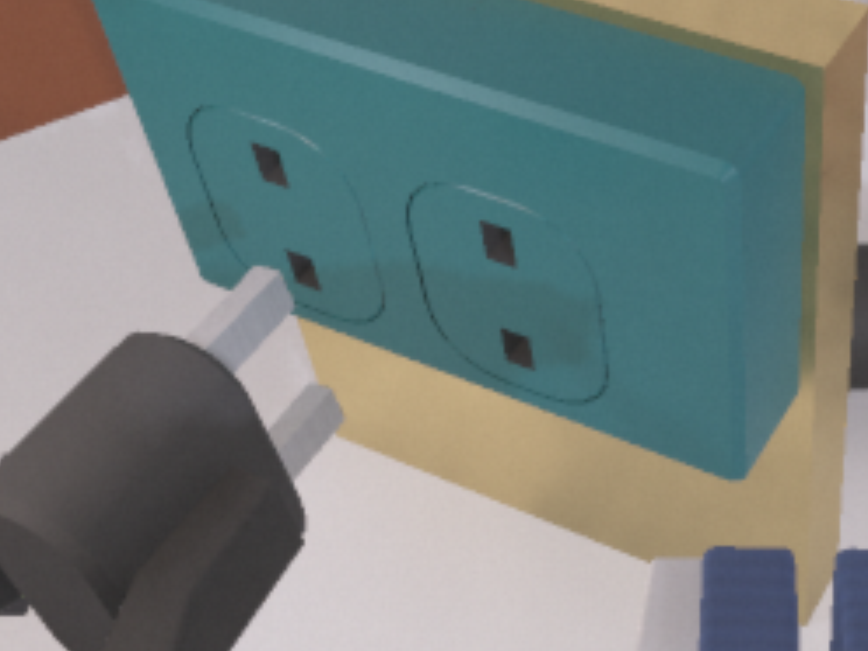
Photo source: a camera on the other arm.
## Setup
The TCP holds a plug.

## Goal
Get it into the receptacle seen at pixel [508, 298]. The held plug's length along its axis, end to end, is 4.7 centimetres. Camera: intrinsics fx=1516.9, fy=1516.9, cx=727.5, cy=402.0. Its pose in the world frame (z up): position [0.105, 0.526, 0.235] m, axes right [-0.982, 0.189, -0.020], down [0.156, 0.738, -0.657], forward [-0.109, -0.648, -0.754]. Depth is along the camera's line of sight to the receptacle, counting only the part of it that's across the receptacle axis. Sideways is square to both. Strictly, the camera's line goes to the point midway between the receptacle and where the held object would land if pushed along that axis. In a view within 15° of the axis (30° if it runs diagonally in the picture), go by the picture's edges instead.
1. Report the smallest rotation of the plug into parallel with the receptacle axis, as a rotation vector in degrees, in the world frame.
[0, 0, -1]
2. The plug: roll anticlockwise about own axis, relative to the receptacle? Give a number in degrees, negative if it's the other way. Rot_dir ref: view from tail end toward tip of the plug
6
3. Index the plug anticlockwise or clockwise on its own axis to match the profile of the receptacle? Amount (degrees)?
6° clockwise
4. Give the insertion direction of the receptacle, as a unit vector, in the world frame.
[-0.61, -0.79, 0.00]
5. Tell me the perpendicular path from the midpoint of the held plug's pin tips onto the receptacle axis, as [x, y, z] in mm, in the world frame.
[-11.9, 9.1, -8.7]
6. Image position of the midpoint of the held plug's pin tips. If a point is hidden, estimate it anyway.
(304, 343)
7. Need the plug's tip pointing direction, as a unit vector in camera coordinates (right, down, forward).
[0.43, -0.68, 0.59]
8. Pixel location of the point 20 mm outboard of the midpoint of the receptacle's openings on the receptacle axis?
(432, 390)
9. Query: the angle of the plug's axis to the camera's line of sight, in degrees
62
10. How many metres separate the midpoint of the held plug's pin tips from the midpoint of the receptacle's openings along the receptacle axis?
0.0263 m
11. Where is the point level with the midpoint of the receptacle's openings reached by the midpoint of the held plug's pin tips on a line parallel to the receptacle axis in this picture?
(413, 225)
